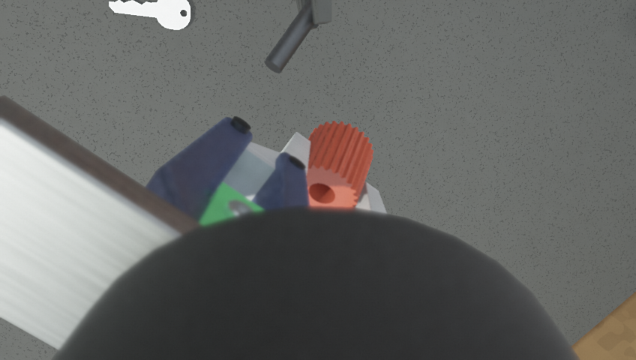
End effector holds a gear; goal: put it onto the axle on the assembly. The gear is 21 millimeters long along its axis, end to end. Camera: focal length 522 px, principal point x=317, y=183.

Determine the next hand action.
Tilt the gear's back end 3.6 degrees left and 31.3 degrees farther from the camera, pivoting on its leading end. Shift the gear 3.15 cm left and 0.57 cm closer to the camera. Then push it straight on.
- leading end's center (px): x=341, y=148
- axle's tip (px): x=272, y=66
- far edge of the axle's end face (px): x=271, y=70
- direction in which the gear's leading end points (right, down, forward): [0.29, -0.66, 0.69]
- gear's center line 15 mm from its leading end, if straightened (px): x=316, y=186
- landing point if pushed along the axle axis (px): x=352, y=130
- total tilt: 31.5 degrees
